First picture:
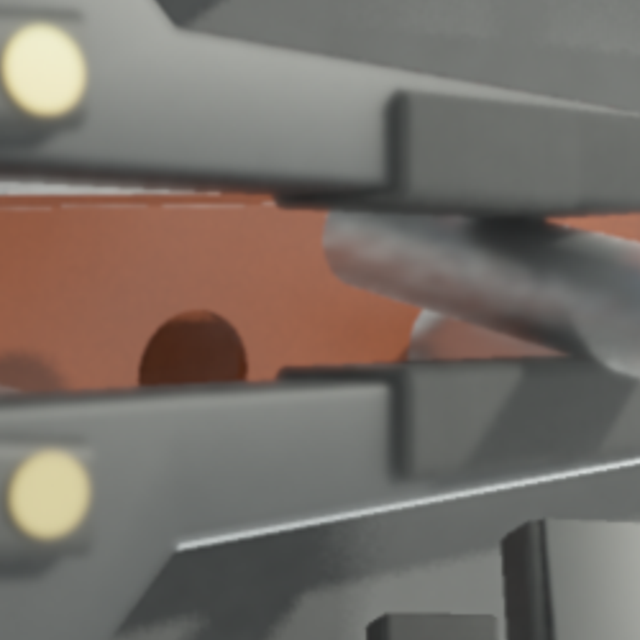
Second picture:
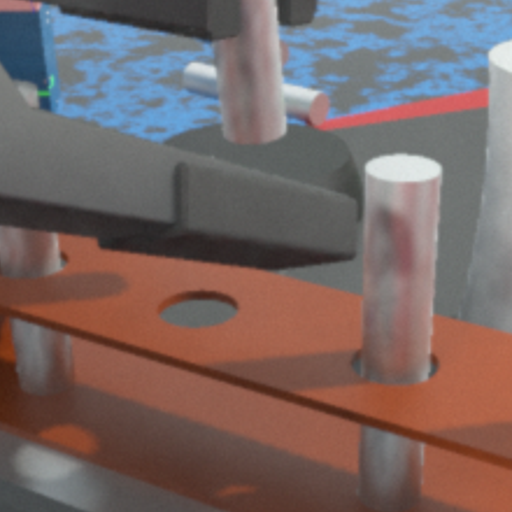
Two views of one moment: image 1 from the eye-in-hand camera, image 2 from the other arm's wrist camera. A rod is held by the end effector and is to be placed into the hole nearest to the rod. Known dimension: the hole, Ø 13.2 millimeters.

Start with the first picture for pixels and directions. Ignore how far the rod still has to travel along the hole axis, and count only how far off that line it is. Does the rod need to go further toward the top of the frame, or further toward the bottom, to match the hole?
Further toward the bottom
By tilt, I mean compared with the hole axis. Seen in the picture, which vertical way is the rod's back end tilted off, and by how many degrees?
Down, 6°
